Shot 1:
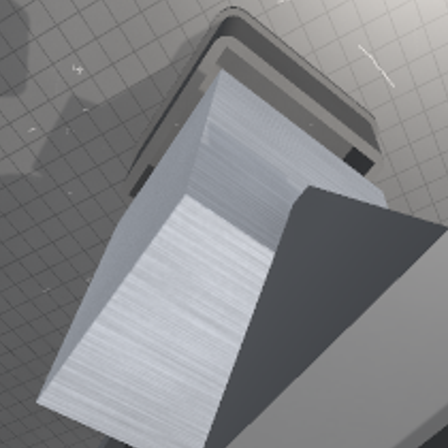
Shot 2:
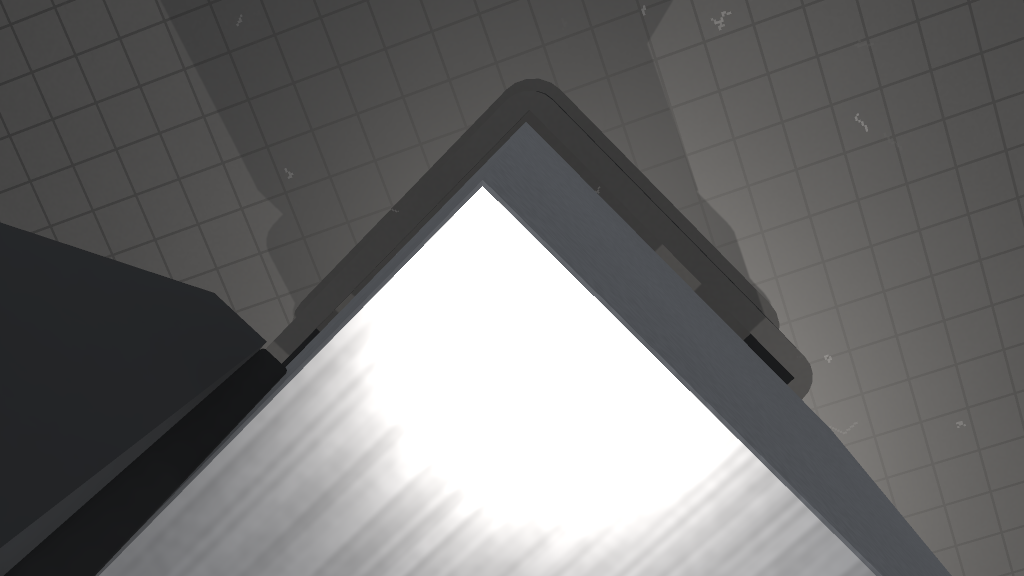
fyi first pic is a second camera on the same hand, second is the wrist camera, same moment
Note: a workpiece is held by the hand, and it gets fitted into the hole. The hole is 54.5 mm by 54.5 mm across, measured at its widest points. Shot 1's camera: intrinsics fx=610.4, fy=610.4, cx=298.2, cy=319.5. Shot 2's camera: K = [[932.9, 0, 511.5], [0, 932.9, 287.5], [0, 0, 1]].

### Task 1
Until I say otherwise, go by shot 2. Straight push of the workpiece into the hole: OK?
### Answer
Yes. It's lined up and straight, so push it straight in.
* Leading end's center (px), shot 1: (248, 207)
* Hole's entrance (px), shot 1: (250, 179)
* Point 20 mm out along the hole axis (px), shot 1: (247, 208)
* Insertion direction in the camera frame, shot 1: [-0.02, -0.59, 0.81]
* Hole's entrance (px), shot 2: (529, 376)
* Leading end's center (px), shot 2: (526, 425)
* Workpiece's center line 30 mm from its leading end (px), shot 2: (519, 536)
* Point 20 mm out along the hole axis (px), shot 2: (526, 423)
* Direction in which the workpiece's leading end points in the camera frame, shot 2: [0.04, -0.21, 0.98]
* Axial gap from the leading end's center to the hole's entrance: 20 mm
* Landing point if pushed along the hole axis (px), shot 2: (530, 377)
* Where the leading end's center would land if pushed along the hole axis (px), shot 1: (251, 179)

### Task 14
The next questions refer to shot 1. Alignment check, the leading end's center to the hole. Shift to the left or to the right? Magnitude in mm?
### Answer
0 mm

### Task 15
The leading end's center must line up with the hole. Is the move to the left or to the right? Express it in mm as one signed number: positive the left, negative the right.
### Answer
0
